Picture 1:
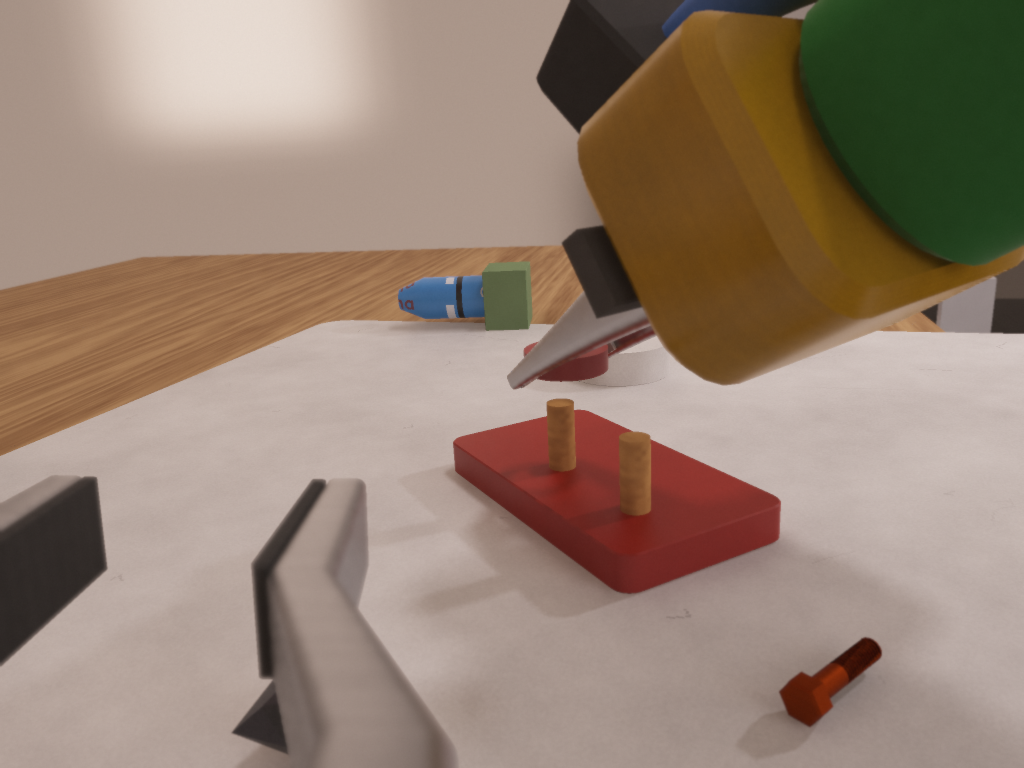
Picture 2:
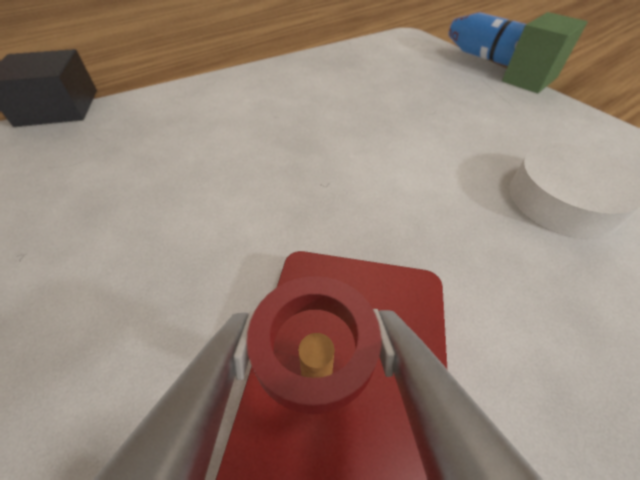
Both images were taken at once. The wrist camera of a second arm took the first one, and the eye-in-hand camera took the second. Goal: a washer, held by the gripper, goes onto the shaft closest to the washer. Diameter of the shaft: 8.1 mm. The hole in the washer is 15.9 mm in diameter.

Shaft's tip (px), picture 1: (560,402)
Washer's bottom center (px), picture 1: (566,369)
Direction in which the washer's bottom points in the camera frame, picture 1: [0.06, 0.96, 0.29]
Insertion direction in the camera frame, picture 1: [0.05, 0.96, 0.29]
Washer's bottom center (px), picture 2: (314,346)
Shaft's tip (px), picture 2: (316,349)
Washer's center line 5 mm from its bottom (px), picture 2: (314,335)
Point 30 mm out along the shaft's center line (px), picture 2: (316,275)
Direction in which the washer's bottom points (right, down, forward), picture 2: [0.00, 0.64, 0.77]
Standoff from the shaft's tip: 11 mm
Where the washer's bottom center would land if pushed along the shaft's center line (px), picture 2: (314,366)
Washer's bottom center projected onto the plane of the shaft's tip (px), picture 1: (567,405)

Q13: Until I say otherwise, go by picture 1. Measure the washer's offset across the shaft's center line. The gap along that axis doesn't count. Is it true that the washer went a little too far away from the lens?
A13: No

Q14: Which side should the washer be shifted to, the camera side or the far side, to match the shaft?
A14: The far side, 3 mm.

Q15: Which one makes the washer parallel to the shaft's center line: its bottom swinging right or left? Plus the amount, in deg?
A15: Left, 0.1°

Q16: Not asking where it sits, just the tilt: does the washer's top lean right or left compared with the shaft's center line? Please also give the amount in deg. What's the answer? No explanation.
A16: Left, 0.1°

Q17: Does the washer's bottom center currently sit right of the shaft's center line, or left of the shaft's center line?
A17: Right

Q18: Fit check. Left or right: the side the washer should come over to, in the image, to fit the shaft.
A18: Left
